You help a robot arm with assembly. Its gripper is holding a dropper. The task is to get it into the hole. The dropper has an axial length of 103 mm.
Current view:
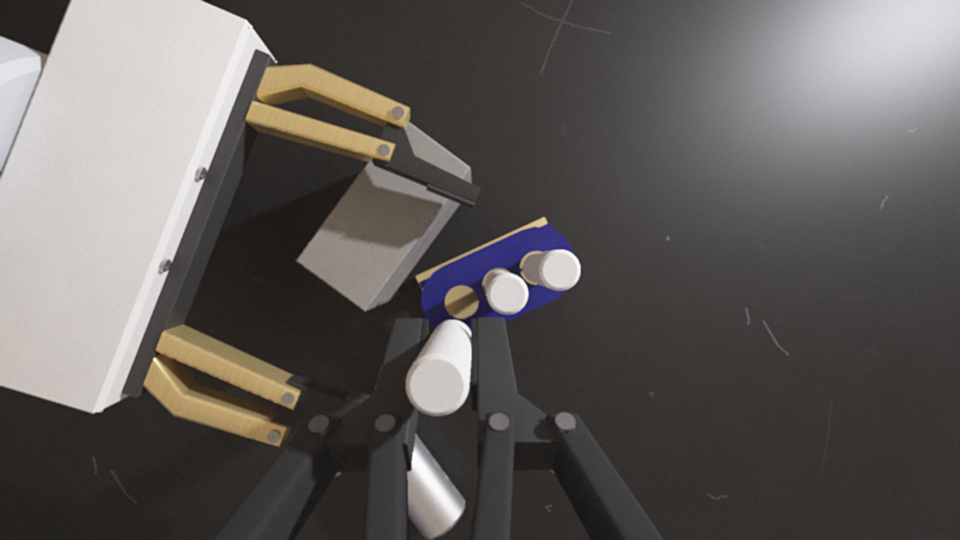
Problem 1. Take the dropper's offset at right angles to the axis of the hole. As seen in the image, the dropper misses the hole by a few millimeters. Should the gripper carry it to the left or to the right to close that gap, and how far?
To the right, 1 mm
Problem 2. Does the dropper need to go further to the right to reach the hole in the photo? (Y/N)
Y
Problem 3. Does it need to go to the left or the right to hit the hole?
right
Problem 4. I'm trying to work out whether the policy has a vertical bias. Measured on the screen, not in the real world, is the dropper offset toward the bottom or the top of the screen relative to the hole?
Bottom
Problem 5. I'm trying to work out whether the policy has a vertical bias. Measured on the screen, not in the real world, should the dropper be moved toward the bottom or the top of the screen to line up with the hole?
Top
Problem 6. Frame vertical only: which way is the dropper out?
Toward the bottom
